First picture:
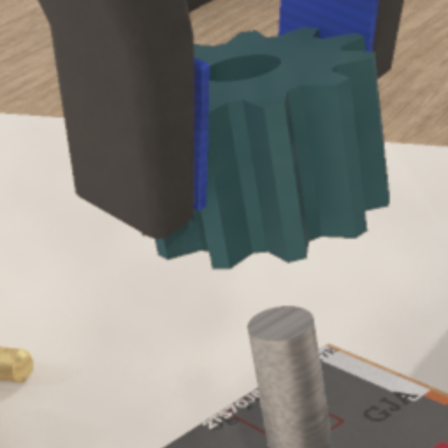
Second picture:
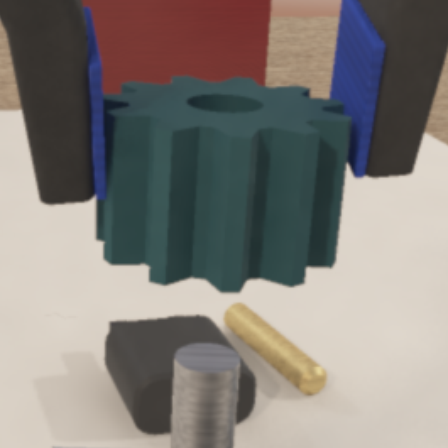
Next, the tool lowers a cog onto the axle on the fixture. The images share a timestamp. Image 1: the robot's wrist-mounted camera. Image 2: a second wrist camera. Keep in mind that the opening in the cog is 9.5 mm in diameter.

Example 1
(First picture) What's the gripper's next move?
It's lined up and straight, so slide it straight on.
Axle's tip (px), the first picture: [280, 322]
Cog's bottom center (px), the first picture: [264, 210]
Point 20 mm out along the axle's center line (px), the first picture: [257, 185]
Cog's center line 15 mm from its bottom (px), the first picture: [245, 97]
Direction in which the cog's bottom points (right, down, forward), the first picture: [0.18, 0.88, 0.43]
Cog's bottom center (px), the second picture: [215, 245]
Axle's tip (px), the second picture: [207, 357]
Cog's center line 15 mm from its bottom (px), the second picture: [222, 132]
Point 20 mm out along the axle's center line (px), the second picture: [215, 219]
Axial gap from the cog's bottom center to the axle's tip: 16.5 mm
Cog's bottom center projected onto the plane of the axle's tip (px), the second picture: [208, 358]
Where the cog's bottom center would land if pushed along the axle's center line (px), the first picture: [282, 322]
